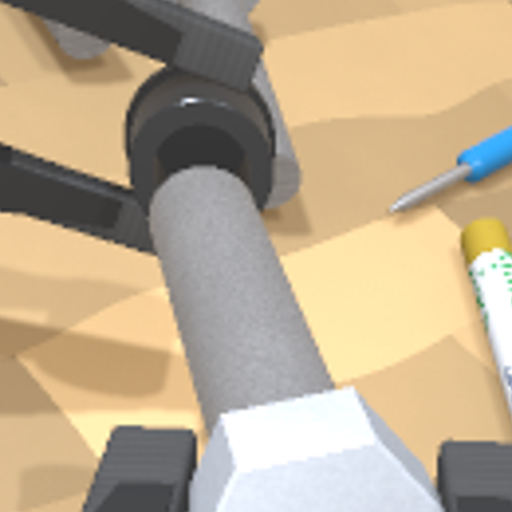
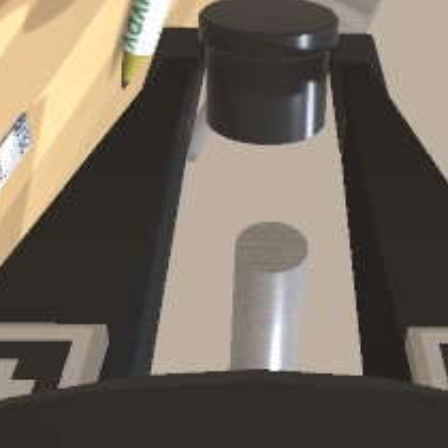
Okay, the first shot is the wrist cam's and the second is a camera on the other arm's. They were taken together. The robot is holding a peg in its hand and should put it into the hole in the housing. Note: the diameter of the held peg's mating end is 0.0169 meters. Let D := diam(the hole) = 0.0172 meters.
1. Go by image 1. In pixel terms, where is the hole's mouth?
[201, 172]
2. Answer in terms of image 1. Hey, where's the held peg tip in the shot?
[202, 218]
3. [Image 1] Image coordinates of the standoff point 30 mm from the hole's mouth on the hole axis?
[204, 231]
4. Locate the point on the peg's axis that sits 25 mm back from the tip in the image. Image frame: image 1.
[228, 290]
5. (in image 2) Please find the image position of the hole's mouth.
[265, 119]
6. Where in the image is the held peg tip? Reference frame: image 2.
[271, 246]
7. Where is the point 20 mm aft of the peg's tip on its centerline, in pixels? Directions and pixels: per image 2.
[267, 308]
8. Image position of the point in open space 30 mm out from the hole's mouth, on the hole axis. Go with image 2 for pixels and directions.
[262, 238]
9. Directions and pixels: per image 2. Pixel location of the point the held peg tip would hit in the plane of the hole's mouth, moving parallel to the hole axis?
[276, 122]
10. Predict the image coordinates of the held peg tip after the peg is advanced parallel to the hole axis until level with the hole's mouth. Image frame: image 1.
[200, 158]
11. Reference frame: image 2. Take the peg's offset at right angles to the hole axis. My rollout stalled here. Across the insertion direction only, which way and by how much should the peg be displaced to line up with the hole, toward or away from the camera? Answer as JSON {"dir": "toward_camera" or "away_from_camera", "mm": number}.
{"dir": "away_from_camera", "mm": 1.1}
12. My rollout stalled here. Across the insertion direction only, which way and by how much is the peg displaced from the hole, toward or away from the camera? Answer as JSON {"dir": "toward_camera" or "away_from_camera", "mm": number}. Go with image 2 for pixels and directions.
{"dir": "toward_camera", "mm": 1.1}
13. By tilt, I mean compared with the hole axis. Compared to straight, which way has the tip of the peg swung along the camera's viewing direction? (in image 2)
Toward the camera
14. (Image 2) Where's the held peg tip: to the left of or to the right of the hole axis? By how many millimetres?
2.3 mm right
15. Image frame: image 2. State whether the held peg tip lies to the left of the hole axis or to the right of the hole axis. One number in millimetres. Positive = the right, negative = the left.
2.3
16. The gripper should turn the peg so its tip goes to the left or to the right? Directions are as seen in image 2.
So the tip goes to the left.
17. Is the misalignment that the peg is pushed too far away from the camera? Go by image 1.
No
